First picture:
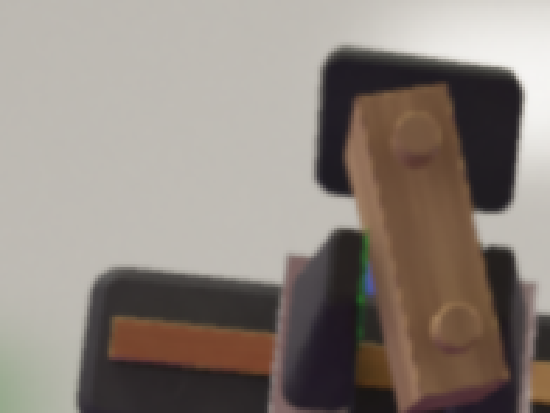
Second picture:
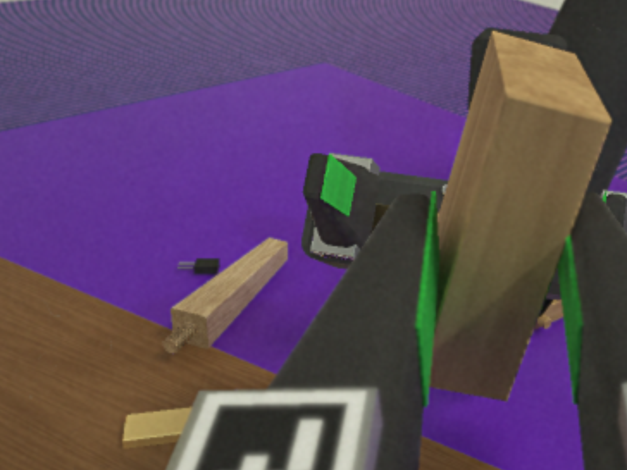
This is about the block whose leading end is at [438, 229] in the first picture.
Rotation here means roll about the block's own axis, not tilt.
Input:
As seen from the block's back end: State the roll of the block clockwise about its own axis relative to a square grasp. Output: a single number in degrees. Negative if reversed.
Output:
17
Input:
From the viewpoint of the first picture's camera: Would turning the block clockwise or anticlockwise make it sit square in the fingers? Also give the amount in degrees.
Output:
Clockwise, 17°
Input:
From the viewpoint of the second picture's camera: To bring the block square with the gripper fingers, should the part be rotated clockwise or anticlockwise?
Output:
Anticlockwise
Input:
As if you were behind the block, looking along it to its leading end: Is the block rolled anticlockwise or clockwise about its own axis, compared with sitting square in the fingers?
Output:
Clockwise
